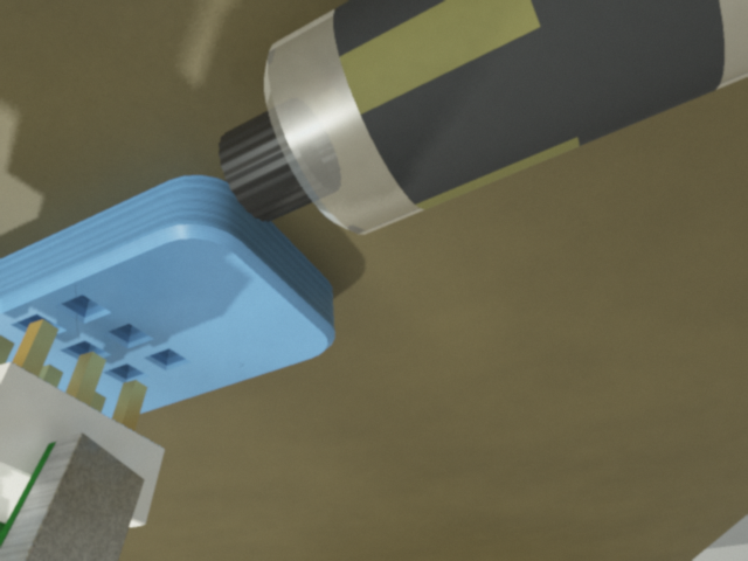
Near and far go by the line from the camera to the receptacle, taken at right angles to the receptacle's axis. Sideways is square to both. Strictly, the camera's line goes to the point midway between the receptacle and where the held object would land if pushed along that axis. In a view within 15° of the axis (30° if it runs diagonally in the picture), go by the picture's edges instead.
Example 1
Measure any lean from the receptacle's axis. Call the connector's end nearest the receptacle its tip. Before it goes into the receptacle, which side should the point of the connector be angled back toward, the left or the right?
It should be angled back toward the left.
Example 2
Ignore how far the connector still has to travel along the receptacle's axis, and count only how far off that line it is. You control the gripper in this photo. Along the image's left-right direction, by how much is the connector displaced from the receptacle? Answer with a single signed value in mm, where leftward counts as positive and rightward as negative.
+6 mm
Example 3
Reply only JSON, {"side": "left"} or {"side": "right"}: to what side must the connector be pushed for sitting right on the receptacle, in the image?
{"side": "right"}
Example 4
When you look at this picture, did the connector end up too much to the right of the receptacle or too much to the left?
left
